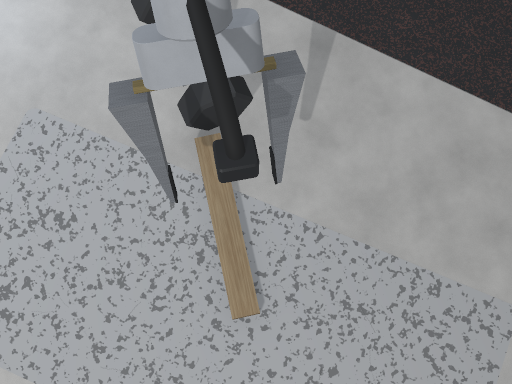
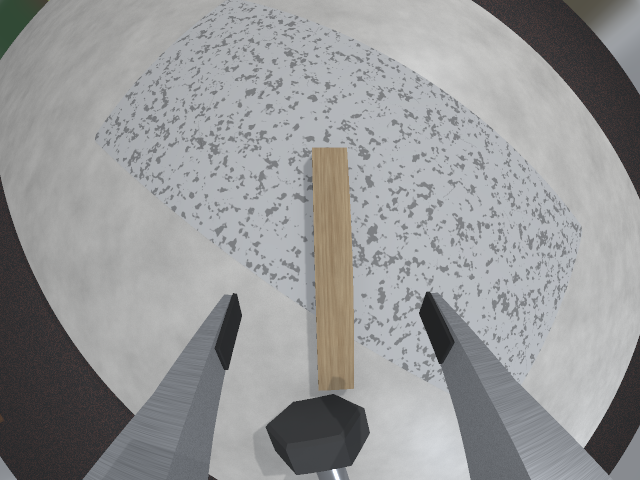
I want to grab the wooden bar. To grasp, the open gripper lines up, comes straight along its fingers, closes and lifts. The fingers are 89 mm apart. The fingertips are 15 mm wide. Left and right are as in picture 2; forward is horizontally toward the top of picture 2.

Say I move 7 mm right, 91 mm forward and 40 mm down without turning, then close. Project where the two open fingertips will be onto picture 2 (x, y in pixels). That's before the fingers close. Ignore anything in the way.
(271, 156) and (401, 159)

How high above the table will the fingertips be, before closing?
41 mm

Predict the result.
The fingers miss it, and close on air.
